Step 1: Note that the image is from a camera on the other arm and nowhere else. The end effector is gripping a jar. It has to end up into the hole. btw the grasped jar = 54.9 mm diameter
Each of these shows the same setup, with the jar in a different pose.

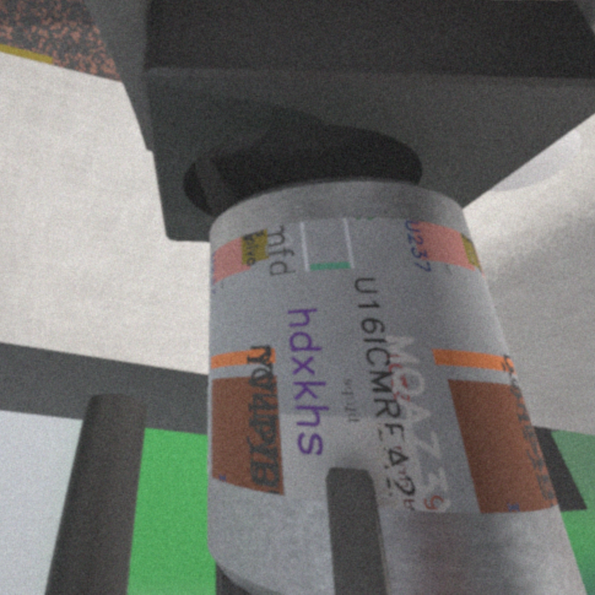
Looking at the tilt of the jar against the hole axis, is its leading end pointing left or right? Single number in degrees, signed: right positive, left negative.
-1
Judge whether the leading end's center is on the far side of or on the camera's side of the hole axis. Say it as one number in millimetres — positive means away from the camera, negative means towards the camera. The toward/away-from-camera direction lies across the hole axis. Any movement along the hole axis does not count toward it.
-0.9
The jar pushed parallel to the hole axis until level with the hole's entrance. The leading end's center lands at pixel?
x=321, y=185

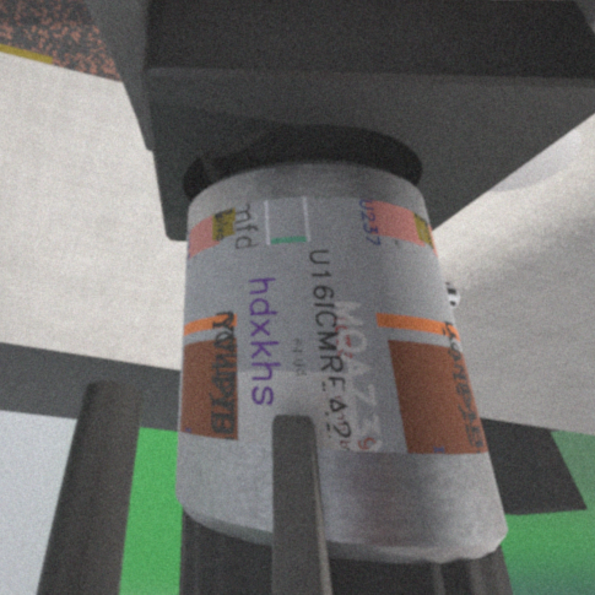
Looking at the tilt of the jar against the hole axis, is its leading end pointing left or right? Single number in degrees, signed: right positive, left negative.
0
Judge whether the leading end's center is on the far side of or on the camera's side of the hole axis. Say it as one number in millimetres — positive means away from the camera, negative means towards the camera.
1.3
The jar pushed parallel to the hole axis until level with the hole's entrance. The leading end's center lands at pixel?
x=296, y=191

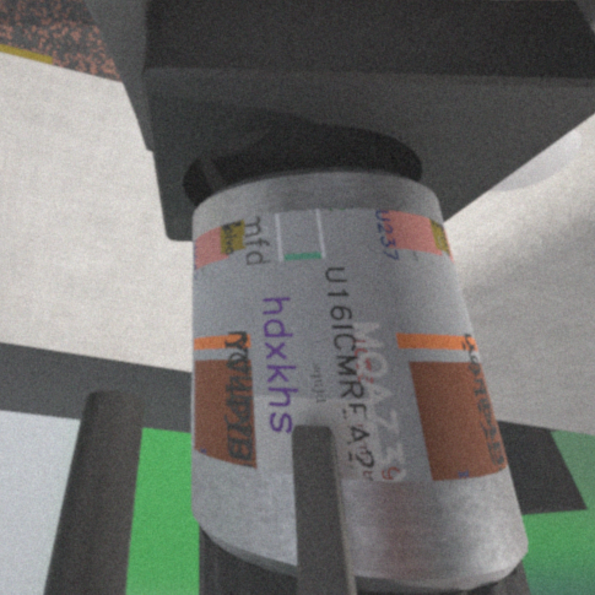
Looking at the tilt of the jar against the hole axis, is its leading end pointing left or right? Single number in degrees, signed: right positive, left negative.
-1
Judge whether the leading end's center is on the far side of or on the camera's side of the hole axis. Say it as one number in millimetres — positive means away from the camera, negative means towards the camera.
-1.5
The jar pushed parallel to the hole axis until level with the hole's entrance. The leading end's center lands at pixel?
x=303, y=185

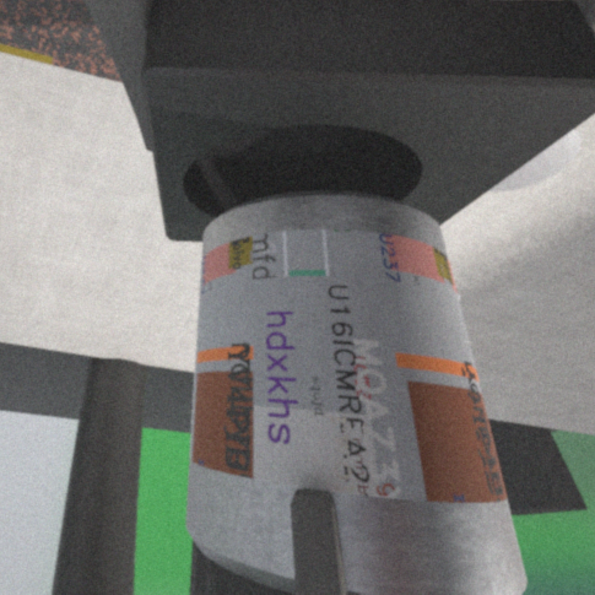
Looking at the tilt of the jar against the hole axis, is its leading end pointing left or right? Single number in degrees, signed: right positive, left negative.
2
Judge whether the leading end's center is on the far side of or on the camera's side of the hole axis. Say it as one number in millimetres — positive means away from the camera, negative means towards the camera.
5.0
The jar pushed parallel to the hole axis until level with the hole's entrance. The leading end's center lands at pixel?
x=309, y=196
